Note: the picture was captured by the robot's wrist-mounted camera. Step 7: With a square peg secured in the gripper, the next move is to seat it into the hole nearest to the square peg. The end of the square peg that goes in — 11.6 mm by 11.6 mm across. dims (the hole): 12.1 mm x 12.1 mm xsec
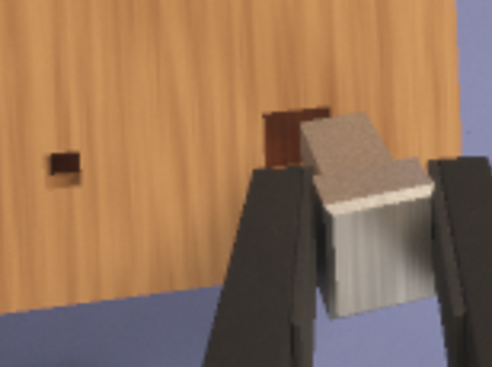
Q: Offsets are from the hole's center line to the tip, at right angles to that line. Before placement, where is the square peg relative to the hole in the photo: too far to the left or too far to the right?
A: It's too far to the right.

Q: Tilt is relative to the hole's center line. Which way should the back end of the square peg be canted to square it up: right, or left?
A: It should be canted left.
